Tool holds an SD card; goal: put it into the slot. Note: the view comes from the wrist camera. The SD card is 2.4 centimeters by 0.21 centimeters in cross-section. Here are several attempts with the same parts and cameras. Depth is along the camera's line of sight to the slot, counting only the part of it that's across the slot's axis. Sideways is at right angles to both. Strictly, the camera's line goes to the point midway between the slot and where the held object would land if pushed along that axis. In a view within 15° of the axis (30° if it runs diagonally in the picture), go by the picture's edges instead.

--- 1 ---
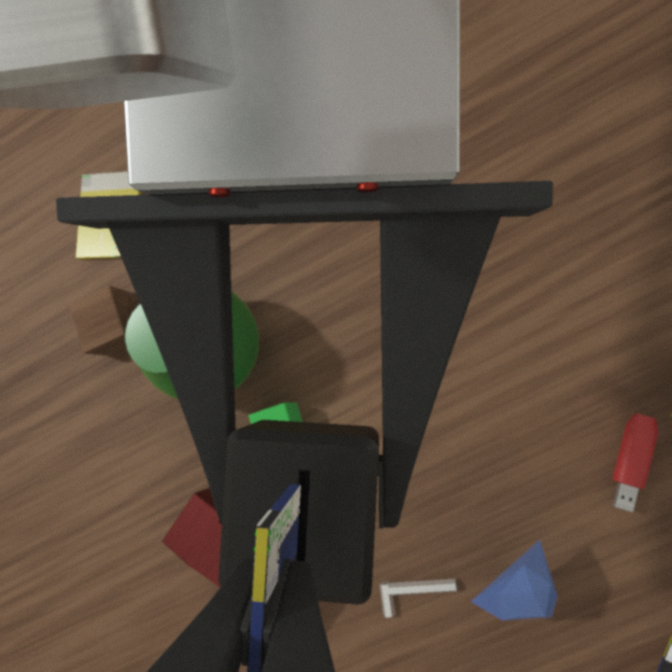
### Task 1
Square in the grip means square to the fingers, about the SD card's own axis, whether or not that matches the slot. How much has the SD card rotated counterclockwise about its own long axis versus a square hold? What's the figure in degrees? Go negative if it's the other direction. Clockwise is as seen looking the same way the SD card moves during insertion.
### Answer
-1

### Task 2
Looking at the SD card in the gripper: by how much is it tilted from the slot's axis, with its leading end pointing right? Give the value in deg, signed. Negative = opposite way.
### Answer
0
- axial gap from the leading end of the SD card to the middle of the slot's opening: 13 mm

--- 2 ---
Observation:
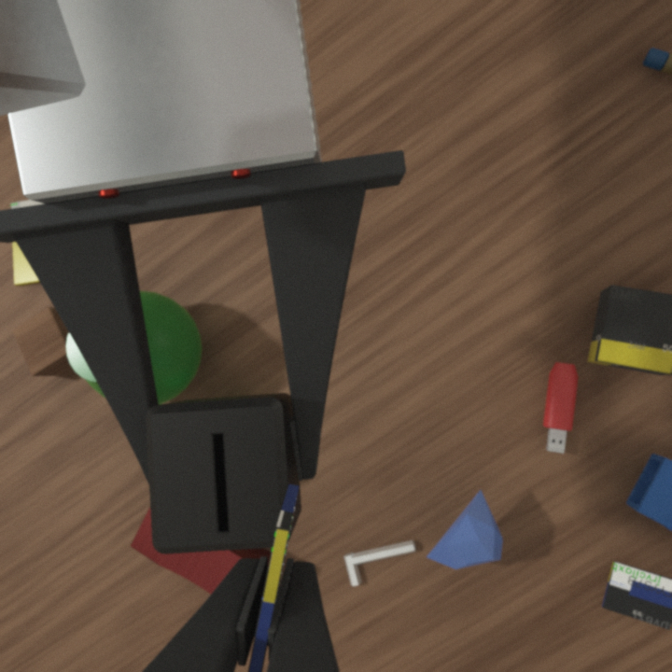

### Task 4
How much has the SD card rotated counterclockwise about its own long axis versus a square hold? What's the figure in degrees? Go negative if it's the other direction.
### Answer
-9

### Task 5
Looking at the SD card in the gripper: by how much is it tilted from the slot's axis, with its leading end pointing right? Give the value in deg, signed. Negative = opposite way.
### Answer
-3
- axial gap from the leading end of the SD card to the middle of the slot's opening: 26 mm
